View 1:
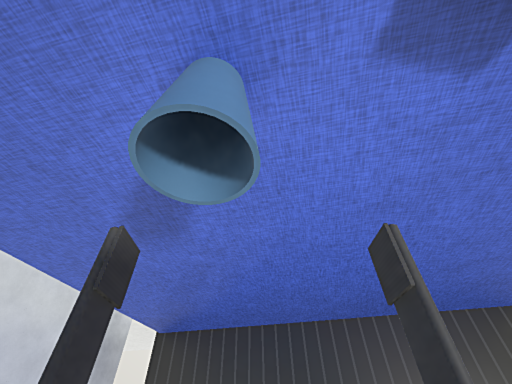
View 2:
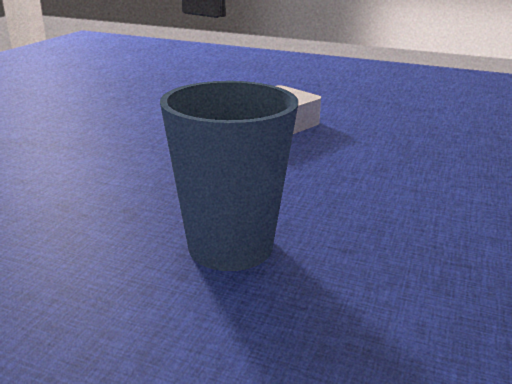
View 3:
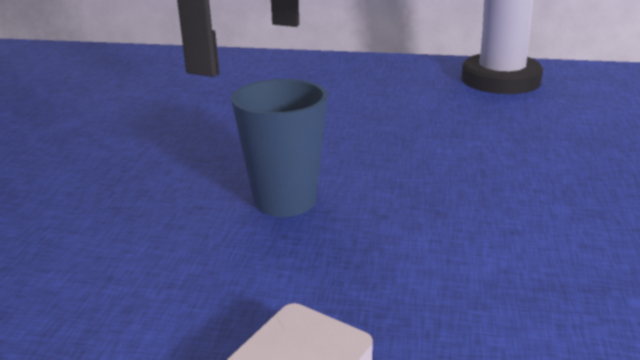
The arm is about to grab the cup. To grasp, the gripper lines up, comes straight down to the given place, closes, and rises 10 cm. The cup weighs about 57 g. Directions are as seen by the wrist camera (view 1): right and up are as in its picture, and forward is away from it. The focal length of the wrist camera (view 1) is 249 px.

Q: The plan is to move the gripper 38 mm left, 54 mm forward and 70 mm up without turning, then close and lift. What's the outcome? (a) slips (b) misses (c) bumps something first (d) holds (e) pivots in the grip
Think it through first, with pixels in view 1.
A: Open fingertips: [115, 117] and [278, 116]
Their height above the table: 46 mm
Way in: clear.
The fingers overlap it by 43 mm from their tips.
Width at the pads: 66 mm
Once gripped, the pads press on it head-on.
Weight: about 57 g
Center of mass: [206, 119], 3 mm horizontally from the middle of where it's gripped
The pads can hold that.
Answer: d

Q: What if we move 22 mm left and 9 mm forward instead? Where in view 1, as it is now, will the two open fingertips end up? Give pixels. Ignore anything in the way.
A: [95, 235] and [319, 232]

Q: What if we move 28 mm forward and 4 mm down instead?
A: [158, 235] and [350, 233]
